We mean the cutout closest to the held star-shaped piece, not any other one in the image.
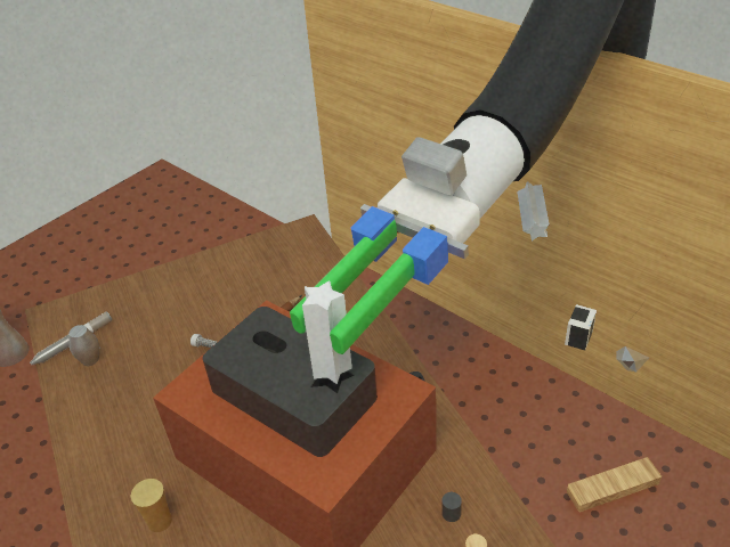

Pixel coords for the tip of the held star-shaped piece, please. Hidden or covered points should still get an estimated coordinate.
[331, 370]
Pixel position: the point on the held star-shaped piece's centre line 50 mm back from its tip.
[325, 322]
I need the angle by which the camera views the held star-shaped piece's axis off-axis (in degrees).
42°
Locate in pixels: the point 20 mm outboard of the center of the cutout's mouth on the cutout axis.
[328, 357]
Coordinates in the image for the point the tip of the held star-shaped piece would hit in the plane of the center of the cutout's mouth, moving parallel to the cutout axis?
[332, 375]
